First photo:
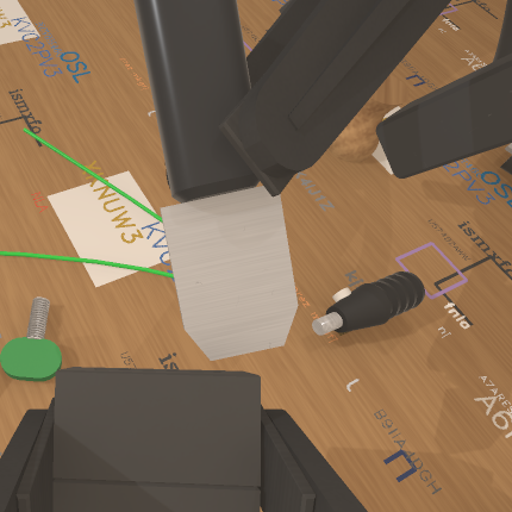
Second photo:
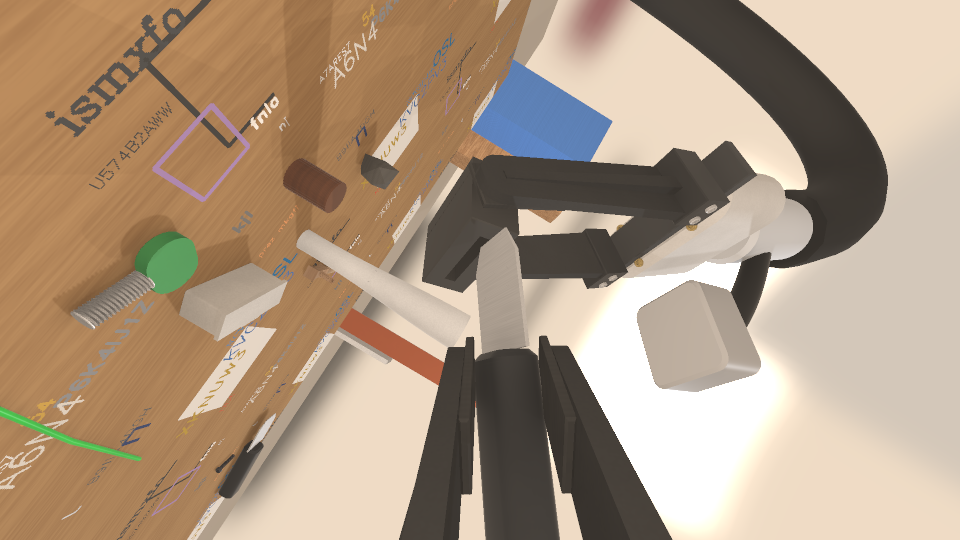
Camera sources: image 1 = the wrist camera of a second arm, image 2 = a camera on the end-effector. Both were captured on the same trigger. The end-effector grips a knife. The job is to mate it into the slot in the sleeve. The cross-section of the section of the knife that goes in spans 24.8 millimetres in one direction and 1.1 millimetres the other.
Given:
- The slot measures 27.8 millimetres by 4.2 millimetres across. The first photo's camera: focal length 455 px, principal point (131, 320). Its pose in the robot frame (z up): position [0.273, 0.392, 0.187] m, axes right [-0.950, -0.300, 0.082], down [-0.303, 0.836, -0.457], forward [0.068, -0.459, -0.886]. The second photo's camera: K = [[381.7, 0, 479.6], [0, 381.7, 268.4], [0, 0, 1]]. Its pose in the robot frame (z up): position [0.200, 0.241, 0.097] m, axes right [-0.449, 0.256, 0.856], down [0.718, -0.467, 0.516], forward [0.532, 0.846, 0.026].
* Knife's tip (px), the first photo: (247, 353)
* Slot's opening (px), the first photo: (157, 370)
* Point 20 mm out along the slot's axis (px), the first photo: (158, 279)
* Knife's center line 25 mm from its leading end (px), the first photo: (226, 238)
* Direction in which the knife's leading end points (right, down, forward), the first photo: [0.21, 0.97, 0.14]
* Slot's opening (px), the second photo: (466, 260)
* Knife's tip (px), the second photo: (492, 238)
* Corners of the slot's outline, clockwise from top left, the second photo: (480, 236), (491, 240), (454, 281), (444, 278)
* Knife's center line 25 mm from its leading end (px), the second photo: (500, 319)
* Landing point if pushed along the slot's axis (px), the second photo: (492, 227)
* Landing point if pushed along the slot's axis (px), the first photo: (246, 372)
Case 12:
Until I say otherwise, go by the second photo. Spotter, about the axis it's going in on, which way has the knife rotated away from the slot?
Counterclockwise
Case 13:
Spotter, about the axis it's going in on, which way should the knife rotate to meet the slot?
Clockwise
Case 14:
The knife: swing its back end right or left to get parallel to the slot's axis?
Left
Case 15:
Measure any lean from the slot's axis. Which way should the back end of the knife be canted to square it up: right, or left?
It should be canted left.
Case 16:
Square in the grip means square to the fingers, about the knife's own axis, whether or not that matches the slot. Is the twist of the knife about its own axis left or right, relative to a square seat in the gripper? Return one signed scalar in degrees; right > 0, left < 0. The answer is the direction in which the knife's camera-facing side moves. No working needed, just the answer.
26.6
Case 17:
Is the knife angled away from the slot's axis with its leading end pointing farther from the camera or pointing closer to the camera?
Closer
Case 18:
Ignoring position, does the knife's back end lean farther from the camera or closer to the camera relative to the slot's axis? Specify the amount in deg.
17.0 degrees farther
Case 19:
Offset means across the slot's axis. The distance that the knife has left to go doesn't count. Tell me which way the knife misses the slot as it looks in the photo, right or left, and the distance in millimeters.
Right, 8.5 millimeters
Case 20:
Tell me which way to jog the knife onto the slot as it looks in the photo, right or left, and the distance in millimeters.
Left, 8.5 millimeters
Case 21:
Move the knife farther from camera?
Yes
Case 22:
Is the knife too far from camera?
No
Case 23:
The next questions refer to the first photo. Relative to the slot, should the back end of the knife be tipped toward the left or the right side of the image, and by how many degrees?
Toward the right side, 11.3 degrees
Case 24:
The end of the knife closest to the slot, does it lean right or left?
It leans right.
